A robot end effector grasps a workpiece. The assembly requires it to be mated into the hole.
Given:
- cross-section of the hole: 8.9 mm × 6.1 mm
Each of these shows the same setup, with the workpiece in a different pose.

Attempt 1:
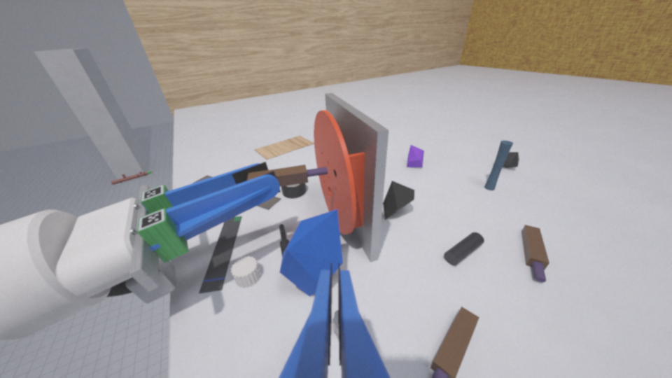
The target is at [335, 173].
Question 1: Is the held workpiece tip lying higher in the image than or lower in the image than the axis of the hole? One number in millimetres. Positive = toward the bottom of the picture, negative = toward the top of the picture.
-4.2
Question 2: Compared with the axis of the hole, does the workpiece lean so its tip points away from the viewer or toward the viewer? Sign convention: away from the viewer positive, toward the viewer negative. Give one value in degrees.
-6
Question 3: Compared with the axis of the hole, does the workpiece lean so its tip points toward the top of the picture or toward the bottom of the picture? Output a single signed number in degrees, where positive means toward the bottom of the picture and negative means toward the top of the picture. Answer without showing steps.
+3
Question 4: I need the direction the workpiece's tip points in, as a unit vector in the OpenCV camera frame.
[0.98, -0.15, 0.15]

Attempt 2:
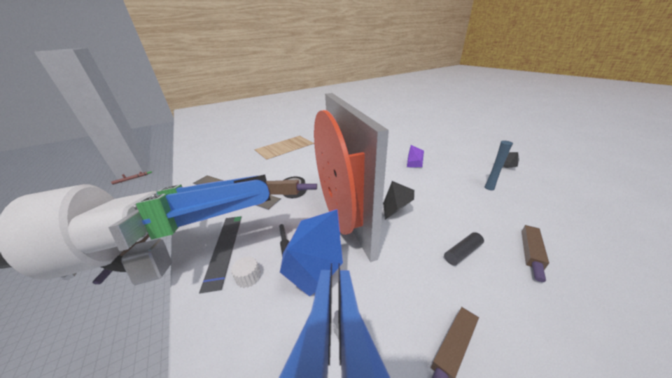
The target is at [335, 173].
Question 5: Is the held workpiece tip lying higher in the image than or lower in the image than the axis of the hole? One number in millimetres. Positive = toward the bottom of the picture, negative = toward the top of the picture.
+9.1
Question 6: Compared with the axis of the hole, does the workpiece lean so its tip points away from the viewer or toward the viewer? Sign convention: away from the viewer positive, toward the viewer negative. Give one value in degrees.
-18
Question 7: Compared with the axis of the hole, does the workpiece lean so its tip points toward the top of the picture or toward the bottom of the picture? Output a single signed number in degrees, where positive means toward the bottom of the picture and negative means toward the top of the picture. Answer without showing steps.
+11
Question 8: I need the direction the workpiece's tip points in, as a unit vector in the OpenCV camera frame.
[1.00, -0.02, -0.06]

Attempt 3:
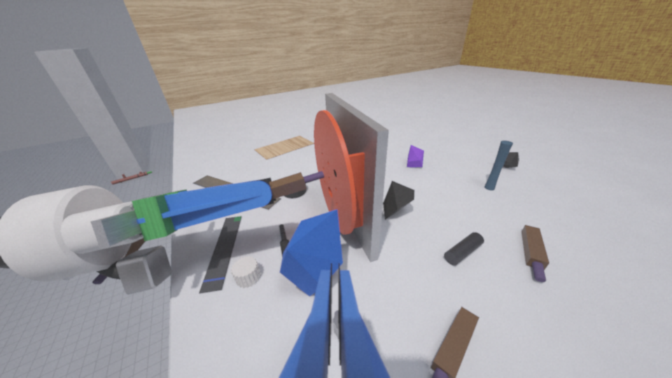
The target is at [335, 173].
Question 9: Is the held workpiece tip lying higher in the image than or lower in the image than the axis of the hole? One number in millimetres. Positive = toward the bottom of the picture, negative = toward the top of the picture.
-1.4
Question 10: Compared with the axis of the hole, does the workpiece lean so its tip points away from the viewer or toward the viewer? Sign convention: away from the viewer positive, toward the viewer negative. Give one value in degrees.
-4
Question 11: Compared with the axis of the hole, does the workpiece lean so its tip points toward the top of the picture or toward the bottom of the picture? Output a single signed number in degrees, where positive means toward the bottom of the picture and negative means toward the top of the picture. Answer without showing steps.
-6
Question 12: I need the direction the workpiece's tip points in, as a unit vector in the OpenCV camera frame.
[0.94, -0.31, 0.17]

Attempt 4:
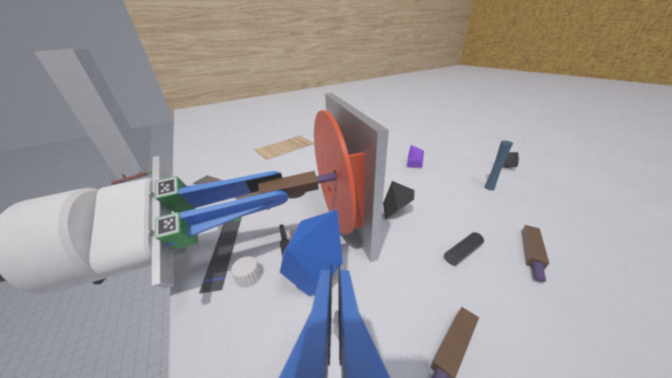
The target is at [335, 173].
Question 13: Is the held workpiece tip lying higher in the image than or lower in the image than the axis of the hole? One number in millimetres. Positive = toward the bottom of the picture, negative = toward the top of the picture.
+2.6
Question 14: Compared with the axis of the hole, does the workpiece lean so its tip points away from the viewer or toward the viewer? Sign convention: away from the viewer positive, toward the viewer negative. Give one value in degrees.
-2
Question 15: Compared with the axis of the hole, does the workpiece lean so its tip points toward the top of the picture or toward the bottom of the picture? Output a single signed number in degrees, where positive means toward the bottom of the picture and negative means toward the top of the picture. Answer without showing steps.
0
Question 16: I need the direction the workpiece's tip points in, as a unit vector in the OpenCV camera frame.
[0.96, -0.22, 0.20]

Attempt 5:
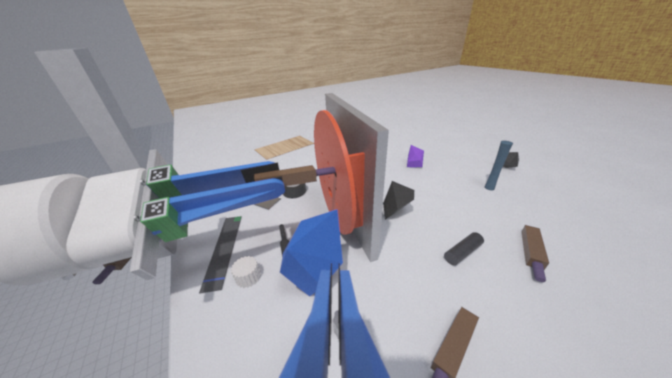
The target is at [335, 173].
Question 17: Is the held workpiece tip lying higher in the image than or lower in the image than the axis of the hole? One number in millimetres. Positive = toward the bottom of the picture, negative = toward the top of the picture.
-3.2
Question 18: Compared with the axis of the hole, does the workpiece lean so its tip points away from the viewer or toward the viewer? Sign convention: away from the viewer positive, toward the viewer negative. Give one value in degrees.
0
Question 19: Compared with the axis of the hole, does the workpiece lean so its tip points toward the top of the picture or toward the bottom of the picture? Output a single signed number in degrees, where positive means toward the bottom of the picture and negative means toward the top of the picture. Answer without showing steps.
+3
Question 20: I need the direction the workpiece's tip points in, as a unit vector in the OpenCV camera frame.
[0.95, -0.16, 0.25]

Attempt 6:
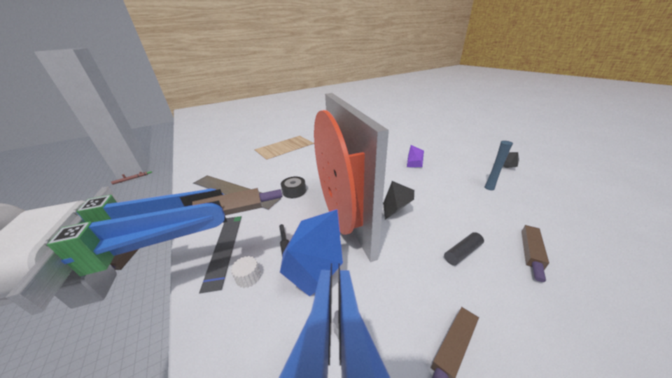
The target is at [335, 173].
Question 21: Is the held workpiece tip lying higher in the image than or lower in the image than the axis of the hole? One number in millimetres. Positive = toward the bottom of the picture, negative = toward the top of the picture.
+7.9
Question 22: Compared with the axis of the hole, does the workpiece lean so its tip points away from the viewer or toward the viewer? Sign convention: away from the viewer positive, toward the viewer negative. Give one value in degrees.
0
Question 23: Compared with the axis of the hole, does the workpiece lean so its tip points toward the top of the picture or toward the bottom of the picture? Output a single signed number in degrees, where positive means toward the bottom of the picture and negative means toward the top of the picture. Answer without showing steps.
0
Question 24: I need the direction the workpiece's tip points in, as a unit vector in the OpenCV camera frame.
[0.95, -0.21, 0.24]

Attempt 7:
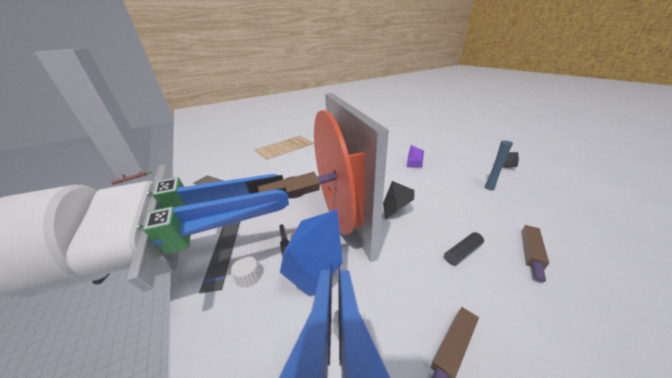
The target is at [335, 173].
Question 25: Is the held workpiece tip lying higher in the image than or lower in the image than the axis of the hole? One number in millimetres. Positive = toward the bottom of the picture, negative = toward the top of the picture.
+2.4
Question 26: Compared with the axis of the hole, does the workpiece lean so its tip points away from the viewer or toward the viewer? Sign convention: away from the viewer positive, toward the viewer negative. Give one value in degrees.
+6
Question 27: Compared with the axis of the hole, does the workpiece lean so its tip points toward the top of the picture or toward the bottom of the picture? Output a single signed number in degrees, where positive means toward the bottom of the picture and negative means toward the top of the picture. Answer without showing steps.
-3
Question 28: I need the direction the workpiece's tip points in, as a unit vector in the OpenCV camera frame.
[0.91, -0.27, 0.33]
